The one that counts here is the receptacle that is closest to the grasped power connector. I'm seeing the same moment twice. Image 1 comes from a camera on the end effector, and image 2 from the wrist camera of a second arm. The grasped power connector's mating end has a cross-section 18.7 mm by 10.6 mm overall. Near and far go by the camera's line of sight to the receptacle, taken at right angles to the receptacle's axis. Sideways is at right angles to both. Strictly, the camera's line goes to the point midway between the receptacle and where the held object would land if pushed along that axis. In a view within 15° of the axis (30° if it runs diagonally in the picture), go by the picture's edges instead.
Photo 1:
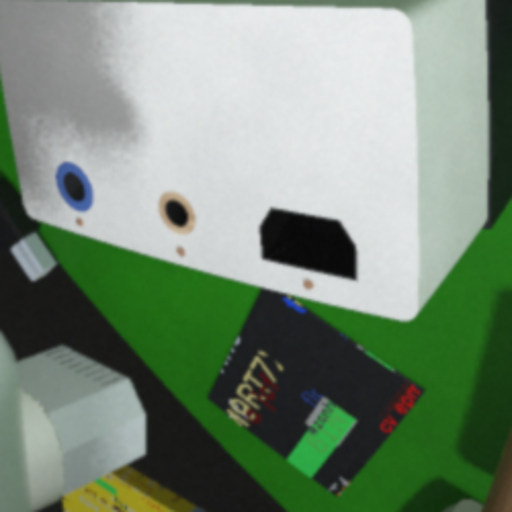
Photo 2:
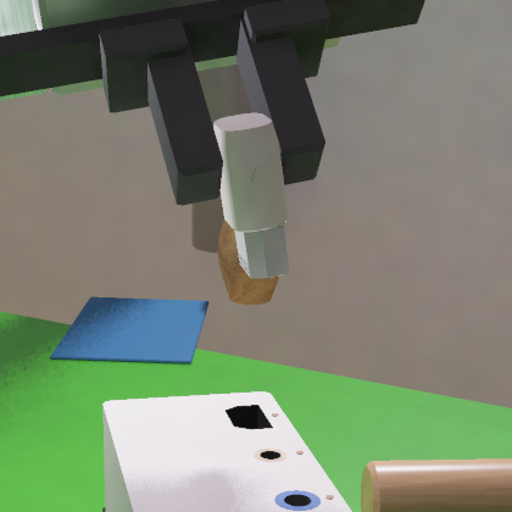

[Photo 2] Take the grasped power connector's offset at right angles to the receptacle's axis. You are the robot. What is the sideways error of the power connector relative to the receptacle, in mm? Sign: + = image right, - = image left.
+3 mm
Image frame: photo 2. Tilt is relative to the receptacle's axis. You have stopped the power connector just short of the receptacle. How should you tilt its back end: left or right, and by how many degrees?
Right, 9°
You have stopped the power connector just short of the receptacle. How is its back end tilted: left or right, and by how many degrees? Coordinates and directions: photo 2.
Left, 9°
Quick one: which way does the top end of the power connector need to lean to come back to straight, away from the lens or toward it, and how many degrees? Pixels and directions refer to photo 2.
Away from the lens, 6°
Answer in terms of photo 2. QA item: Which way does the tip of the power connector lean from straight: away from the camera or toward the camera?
The tip leans 6° away from the camera.
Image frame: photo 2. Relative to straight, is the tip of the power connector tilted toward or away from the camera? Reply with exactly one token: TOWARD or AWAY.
AWAY
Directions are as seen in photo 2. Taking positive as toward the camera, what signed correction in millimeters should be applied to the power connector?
-4 mm
